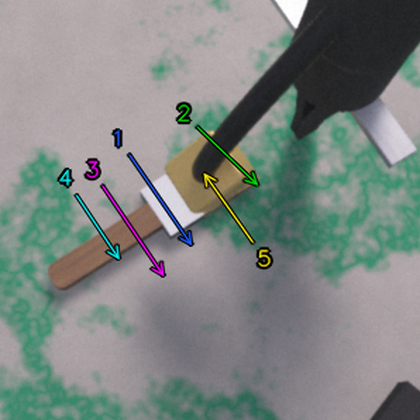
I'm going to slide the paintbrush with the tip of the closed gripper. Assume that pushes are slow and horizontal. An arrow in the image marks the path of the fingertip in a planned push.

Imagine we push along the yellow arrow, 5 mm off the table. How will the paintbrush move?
It slides, and turns counterclockwise by about 20° (seen from above).
